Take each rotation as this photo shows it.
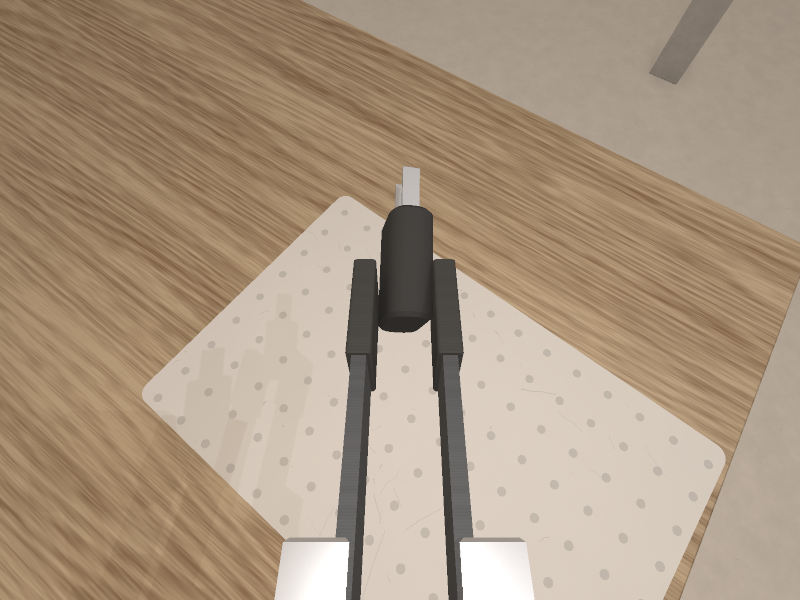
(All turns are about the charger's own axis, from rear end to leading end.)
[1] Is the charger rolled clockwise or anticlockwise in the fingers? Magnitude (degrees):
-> clockwise, 12.9 degrees

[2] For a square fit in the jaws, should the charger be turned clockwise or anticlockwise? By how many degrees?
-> anticlockwise, 12.9 degrees
